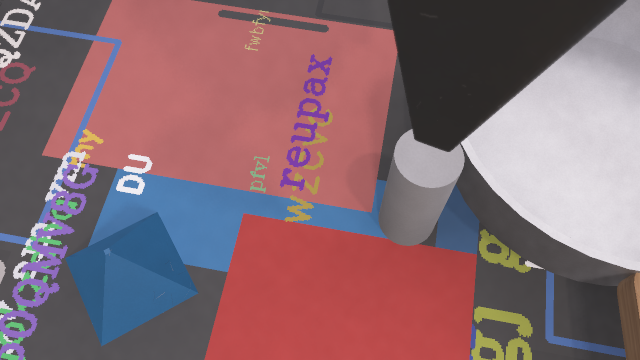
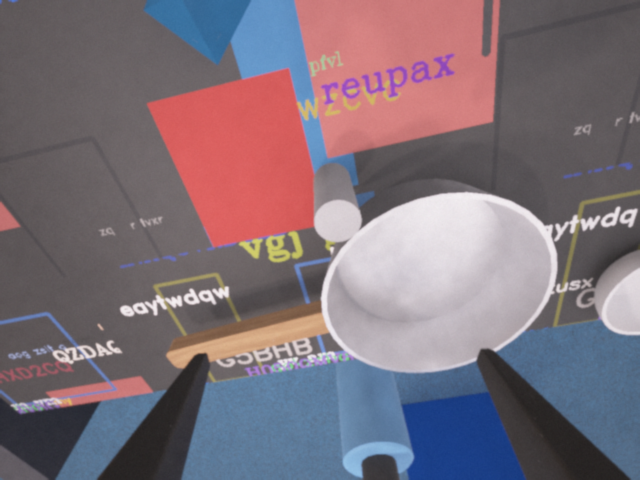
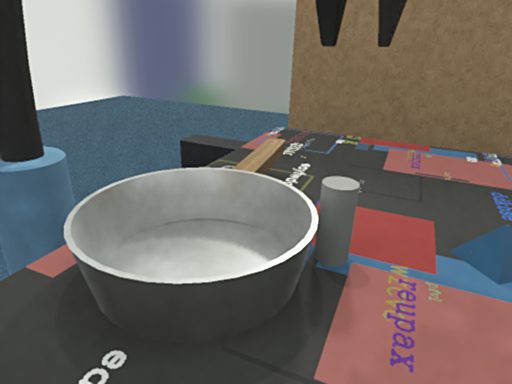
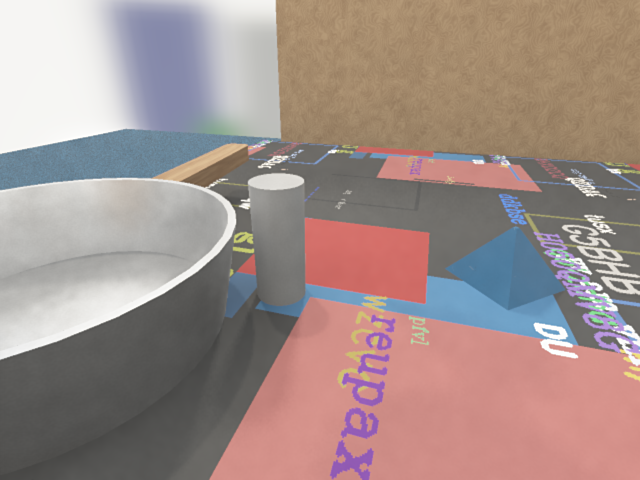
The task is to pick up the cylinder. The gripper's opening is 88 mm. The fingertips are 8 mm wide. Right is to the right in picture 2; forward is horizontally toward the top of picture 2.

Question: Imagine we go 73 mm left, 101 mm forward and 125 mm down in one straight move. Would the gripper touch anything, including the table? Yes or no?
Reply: No
